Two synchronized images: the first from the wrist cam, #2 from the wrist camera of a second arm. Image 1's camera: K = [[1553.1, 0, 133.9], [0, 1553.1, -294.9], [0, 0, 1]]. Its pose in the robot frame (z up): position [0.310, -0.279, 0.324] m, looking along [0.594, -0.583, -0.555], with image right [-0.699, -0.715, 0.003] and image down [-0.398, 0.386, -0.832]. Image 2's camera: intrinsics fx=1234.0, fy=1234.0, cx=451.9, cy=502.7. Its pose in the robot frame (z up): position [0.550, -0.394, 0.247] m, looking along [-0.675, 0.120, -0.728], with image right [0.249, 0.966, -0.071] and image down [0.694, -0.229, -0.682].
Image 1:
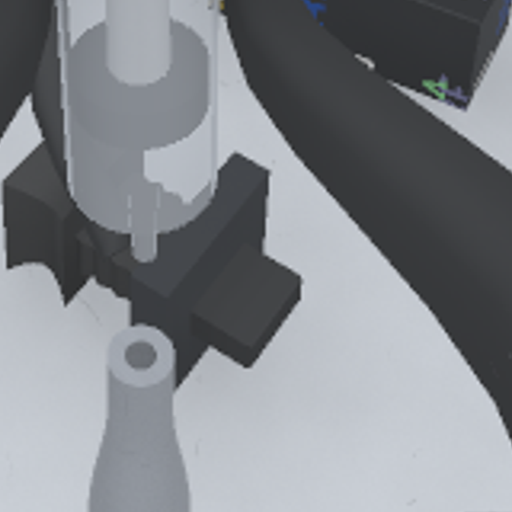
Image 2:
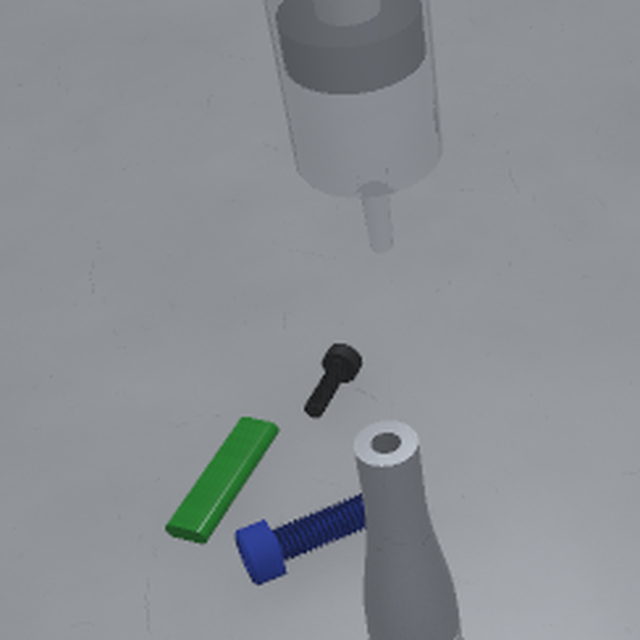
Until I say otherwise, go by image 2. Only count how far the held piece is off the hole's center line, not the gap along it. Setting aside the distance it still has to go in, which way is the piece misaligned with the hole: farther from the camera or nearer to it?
Farther
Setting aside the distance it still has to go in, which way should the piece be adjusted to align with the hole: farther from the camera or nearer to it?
Nearer
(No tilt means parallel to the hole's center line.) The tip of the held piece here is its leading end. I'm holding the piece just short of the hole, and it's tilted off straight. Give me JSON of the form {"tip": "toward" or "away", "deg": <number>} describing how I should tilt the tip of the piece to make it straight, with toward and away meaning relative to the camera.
{"tip": "toward", "deg": 3}
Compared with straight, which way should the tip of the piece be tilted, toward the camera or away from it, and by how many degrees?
Toward the camera, 3°
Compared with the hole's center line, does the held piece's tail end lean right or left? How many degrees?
0°
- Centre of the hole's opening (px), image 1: (140, 355)
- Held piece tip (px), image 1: (144, 252)
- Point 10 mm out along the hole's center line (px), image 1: (140, 314)
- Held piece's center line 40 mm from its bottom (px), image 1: (138, 32)
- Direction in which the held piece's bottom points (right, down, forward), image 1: [0.02, 0.85, 0.52]
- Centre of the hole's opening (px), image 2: (385, 443)
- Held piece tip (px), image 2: (382, 246)
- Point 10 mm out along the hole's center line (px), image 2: (378, 395)
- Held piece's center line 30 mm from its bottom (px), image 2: (354, 48)
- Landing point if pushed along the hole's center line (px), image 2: (405, 417)
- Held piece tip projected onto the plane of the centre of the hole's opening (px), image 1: (143, 394)
